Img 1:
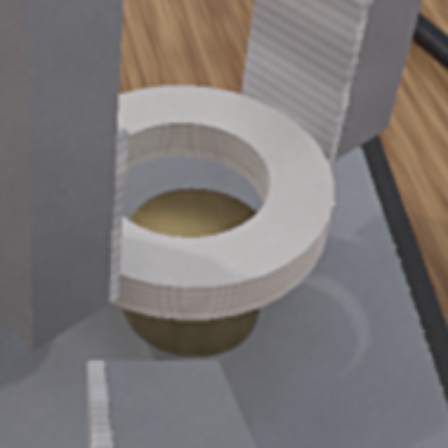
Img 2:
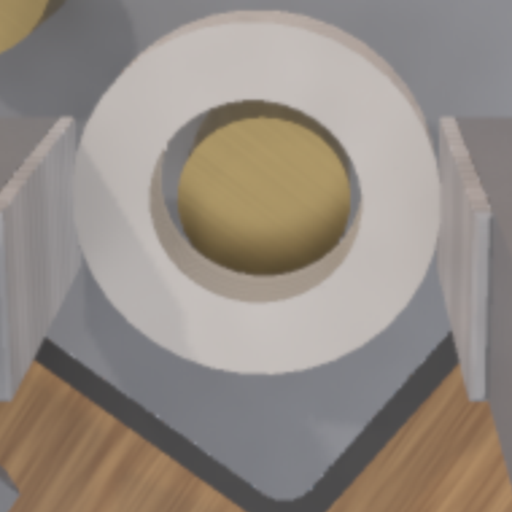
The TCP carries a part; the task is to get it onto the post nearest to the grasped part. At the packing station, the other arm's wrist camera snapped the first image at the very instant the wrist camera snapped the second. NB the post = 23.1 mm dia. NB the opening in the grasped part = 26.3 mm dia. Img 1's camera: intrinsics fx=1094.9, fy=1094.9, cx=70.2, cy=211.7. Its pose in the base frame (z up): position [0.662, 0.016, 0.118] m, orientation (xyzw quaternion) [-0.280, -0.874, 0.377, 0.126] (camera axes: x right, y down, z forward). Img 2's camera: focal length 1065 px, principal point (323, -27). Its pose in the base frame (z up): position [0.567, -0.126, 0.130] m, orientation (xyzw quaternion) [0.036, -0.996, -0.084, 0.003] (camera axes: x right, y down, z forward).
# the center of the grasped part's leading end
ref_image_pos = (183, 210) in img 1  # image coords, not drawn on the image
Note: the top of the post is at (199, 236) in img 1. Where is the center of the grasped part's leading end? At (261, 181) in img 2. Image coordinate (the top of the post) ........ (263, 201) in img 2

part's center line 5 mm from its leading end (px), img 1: (184, 188)
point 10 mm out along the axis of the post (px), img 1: (204, 189)
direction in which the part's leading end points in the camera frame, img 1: [0.02, 0.71, 0.71]
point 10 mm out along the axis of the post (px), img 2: (259, 231)
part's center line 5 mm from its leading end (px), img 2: (257, 195)
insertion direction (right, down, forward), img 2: [0.00, -0.17, 0.99]
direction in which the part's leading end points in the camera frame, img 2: [0.05, -0.17, 0.98]
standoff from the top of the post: 3 mm
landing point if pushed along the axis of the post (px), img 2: (262, 173)
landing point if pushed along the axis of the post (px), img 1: (181, 223)
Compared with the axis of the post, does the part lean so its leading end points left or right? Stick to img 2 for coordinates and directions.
right
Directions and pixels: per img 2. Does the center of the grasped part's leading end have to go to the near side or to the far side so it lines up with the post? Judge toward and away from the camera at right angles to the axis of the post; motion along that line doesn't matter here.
far side
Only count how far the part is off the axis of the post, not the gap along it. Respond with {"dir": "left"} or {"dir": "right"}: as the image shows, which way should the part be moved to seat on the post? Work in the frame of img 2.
{"dir": "right"}
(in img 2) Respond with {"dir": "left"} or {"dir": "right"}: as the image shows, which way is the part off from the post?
{"dir": "left"}
